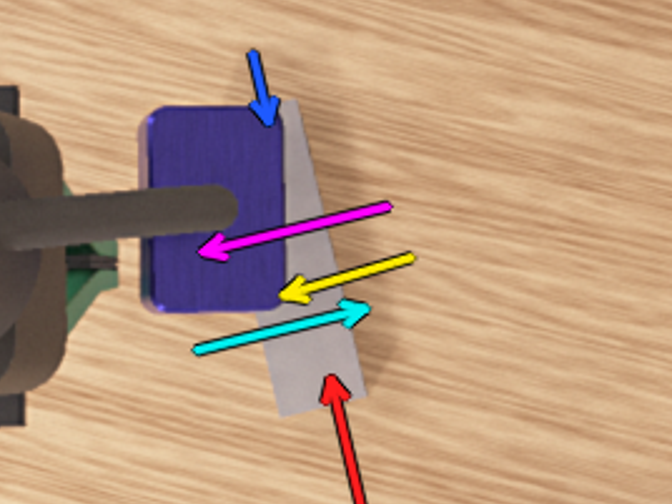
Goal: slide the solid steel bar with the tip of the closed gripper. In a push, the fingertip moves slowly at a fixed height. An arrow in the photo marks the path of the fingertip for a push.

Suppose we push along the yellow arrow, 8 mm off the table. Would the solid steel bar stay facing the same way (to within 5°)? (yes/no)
no

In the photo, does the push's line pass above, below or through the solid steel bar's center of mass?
Below it

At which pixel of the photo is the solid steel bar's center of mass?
[289, 257]

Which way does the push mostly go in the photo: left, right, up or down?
left

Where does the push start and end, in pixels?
From [410, 257] to [284, 295]
